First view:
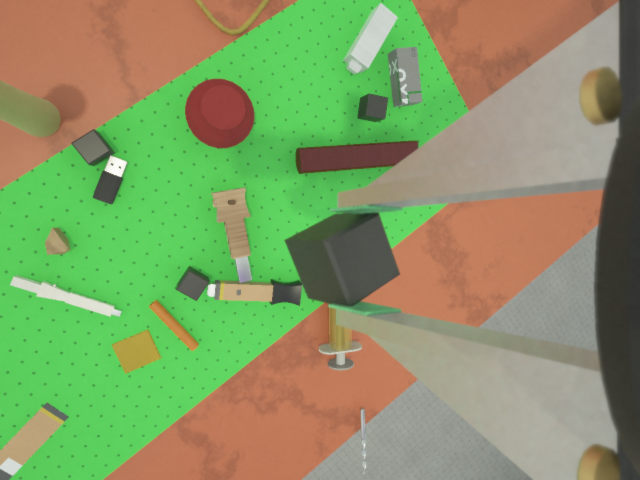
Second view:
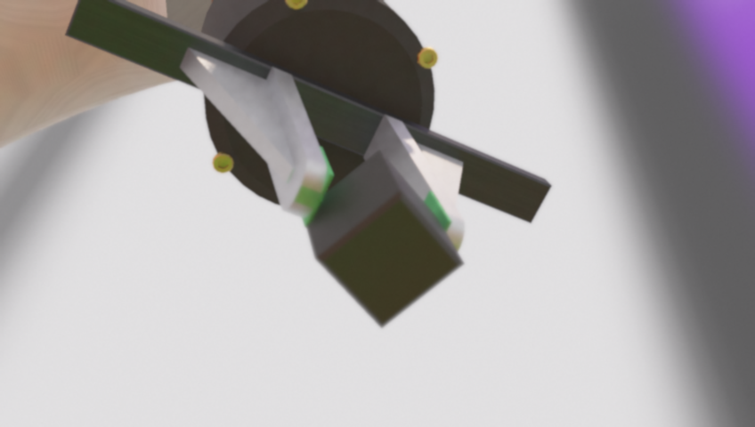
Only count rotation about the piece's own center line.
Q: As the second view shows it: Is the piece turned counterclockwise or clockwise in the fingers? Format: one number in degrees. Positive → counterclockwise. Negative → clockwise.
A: -26
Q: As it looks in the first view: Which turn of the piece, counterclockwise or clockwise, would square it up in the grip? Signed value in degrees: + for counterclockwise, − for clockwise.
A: -26
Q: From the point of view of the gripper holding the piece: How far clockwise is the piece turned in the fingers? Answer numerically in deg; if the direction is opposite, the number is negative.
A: -26
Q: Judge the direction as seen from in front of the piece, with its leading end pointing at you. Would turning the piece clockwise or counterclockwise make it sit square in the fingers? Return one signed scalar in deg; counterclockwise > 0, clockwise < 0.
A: 26
